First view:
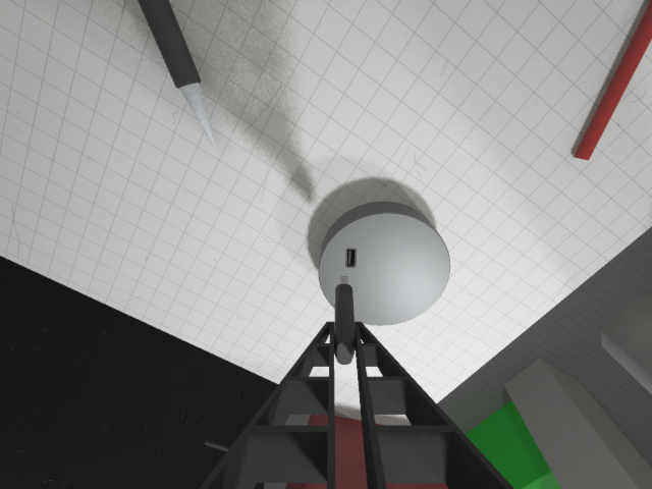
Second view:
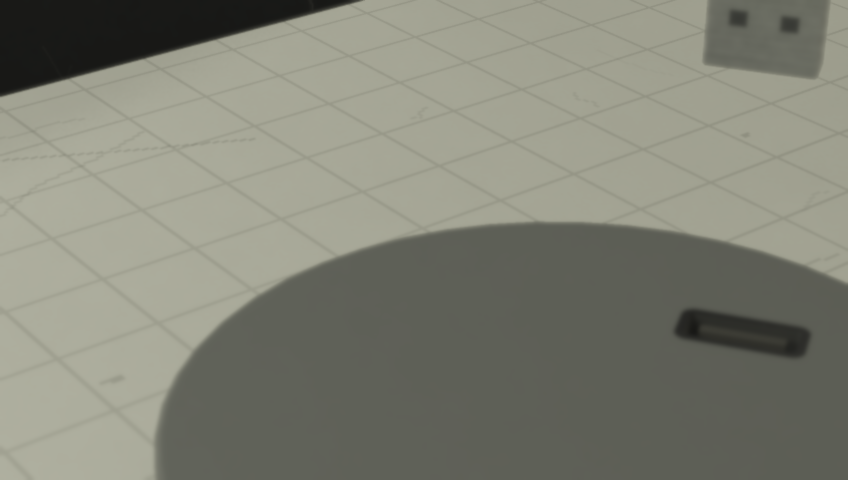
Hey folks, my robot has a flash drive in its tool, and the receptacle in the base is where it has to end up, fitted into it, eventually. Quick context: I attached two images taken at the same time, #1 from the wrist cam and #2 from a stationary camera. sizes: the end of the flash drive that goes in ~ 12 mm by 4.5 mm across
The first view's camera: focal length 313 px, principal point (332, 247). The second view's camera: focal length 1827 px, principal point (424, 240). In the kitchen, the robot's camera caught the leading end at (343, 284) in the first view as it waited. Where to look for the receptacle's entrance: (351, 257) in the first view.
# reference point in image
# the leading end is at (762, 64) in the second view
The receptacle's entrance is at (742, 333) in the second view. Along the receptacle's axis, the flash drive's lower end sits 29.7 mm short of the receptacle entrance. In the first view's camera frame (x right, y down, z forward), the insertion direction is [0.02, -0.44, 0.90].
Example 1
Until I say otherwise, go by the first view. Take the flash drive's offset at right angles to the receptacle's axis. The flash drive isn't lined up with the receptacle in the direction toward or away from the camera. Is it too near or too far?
Too far
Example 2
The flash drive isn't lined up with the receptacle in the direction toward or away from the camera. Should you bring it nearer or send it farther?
Nearer
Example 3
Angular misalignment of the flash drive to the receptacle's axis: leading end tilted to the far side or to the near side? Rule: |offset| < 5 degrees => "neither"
neither
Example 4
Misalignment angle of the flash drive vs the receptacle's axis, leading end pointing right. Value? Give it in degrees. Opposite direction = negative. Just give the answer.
0
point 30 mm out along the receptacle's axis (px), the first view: (352, 283)
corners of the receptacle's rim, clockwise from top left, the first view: (347, 249), (355, 249), (354, 266), (347, 266)
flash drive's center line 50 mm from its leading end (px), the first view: (344, 349)
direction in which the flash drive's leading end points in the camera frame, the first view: [0.02, -0.44, 0.90]
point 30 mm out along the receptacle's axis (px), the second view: (768, 82)
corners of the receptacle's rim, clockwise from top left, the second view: (690, 312), (802, 331), (795, 354), (681, 334)
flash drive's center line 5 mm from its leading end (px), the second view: (767, 20)
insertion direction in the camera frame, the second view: [-0.01, 0.88, 0.47]
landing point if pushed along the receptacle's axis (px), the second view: (737, 308)
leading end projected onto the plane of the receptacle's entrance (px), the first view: (343, 259)
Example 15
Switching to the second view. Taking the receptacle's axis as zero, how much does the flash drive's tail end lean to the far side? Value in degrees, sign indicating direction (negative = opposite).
0
